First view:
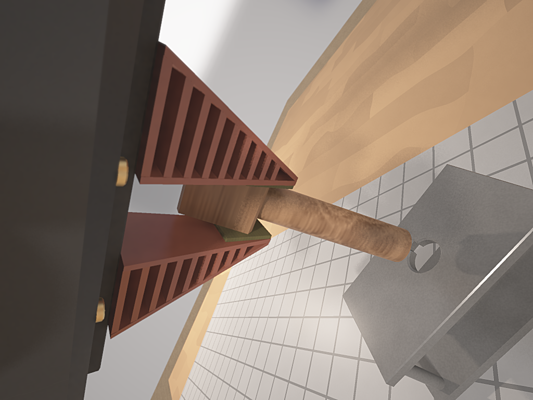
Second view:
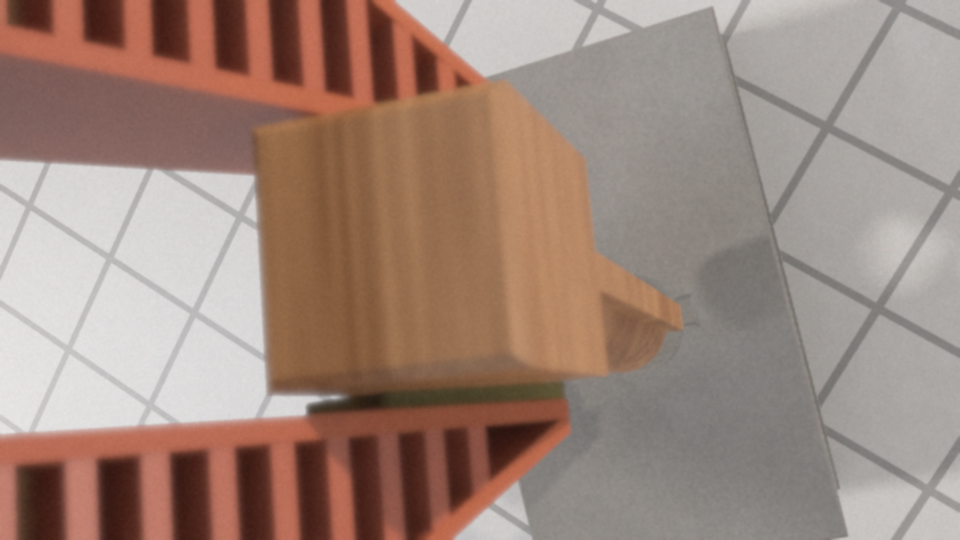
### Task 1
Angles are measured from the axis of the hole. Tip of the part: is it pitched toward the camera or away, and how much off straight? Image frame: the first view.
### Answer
Toward, 2°
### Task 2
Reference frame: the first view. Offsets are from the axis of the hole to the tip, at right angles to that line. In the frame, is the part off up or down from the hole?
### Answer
down
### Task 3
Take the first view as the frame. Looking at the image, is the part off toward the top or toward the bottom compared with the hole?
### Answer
It's off toward the bottom of the image.
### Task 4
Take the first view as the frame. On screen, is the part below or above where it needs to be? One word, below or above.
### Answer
below
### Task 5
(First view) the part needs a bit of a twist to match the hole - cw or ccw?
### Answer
ccw
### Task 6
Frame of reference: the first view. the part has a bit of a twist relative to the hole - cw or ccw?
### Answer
cw
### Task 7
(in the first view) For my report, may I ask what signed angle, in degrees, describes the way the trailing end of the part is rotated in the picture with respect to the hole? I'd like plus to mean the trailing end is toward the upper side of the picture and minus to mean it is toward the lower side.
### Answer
-10°
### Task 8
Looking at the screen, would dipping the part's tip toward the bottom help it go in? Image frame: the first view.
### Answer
Yes
